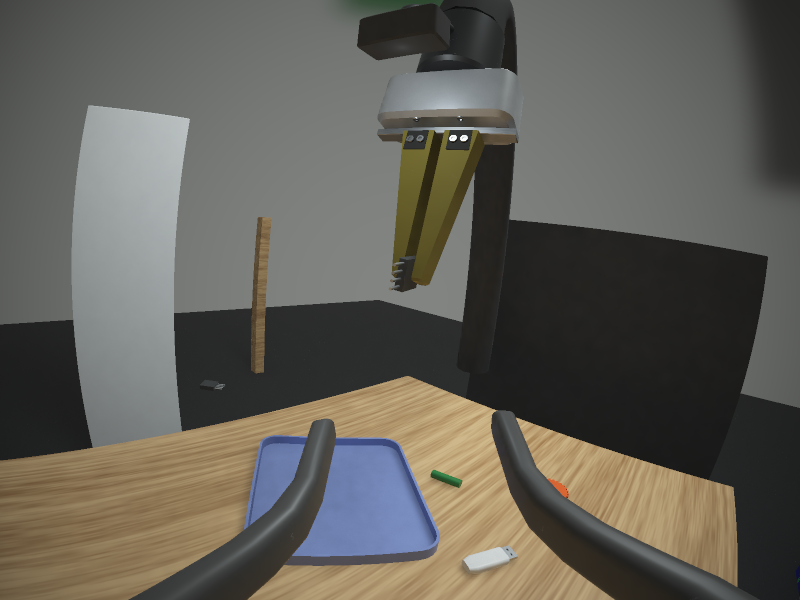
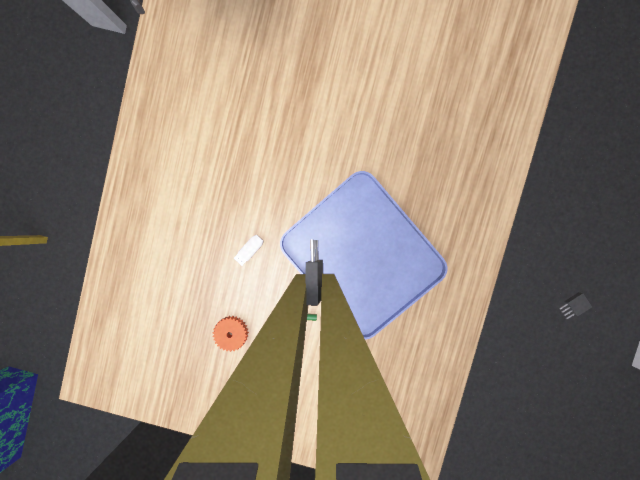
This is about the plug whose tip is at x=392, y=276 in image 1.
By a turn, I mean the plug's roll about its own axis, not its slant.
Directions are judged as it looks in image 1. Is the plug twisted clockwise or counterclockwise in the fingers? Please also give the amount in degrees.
Clockwise, 6.9°
